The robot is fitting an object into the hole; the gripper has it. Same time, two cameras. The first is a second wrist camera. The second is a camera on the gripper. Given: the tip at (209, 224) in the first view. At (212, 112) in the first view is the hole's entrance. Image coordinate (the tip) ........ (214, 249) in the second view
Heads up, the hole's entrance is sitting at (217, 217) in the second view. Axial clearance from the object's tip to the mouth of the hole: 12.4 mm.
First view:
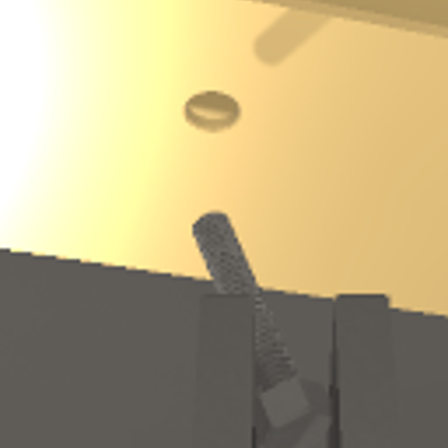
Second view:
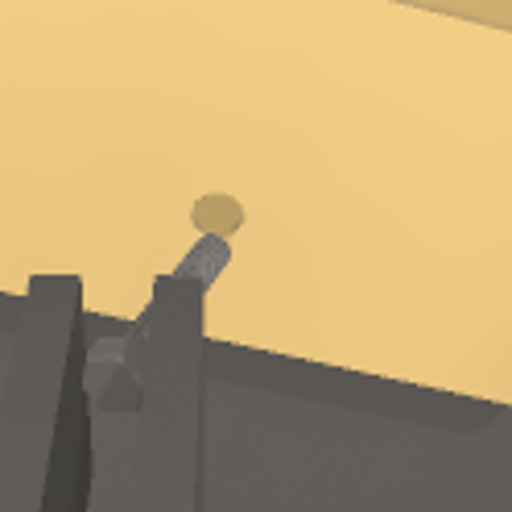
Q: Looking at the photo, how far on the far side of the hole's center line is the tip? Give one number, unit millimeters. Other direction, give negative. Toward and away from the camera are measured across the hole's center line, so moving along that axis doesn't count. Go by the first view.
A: 3.5

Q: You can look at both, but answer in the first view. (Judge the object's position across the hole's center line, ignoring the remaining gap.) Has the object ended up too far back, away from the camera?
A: Yes

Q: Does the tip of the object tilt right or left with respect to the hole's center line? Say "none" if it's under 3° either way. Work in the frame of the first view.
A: Left

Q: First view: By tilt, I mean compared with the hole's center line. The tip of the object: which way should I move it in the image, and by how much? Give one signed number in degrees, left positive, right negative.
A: -20.4°

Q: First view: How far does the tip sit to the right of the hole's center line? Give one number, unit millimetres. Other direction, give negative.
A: 0.3
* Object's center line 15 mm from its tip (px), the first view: (260, 341)
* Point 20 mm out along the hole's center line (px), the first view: (204, 262)
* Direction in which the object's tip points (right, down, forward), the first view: [-0.35, -0.65, 0.68]
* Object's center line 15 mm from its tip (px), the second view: (156, 326)
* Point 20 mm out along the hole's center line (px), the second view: (213, 319)
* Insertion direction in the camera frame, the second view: [0.03, -0.60, 0.80]
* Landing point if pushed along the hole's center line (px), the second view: (216, 189)
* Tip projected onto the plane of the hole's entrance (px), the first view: (214, 135)

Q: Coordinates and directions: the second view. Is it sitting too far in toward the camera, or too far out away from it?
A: Too far in toward the camera

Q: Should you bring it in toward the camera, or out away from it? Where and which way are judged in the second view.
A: Out away from it
